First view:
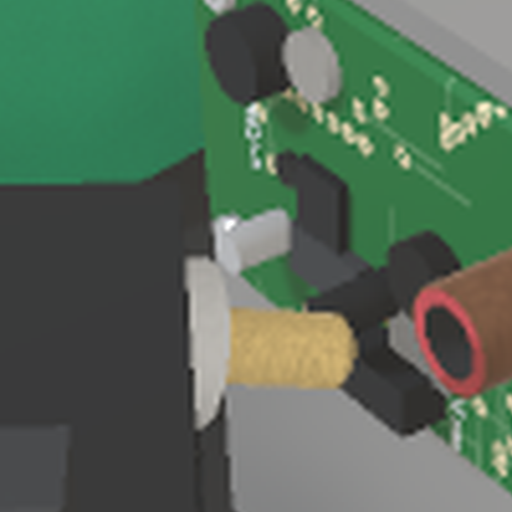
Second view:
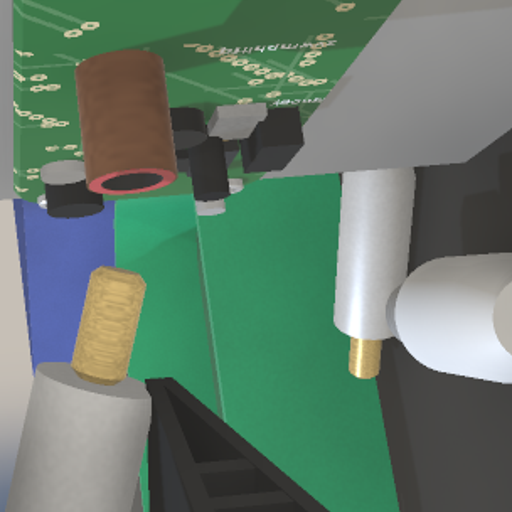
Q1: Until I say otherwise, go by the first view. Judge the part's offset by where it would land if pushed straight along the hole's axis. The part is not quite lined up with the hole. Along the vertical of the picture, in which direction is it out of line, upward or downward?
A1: Upward
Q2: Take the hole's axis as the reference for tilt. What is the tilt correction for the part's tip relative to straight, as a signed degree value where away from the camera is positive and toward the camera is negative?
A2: +3°
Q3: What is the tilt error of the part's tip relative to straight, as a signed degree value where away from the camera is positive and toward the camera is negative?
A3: -3°
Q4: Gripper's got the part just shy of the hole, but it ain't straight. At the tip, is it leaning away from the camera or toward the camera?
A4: Toward
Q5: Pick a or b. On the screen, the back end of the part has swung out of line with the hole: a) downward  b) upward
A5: b
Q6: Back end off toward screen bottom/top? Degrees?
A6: Toward screen top, 25°
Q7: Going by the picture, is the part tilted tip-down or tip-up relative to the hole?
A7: tip-down
